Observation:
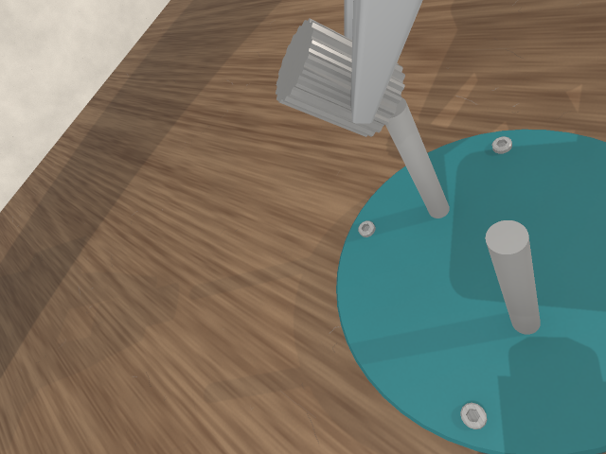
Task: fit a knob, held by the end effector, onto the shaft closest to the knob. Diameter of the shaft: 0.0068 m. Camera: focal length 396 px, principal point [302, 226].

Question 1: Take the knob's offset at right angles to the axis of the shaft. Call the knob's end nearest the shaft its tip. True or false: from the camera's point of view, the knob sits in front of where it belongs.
True
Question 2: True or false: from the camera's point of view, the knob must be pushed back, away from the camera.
True
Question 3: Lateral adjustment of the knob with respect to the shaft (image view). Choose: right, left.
Right
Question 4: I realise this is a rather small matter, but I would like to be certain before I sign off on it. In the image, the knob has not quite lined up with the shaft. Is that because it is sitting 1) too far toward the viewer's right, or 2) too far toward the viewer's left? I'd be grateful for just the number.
2
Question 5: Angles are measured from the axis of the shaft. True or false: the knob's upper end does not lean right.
true
